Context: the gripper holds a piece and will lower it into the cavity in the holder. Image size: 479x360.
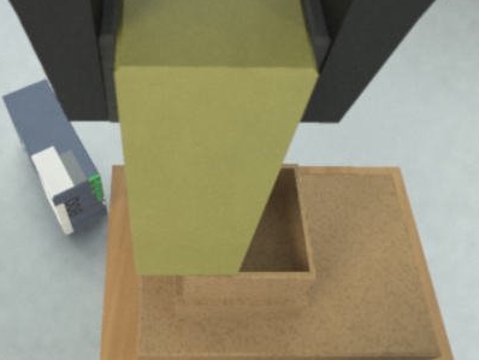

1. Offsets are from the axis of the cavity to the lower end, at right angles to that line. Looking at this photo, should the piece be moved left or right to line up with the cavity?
It should be moved right.
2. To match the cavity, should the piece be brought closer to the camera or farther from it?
Farther
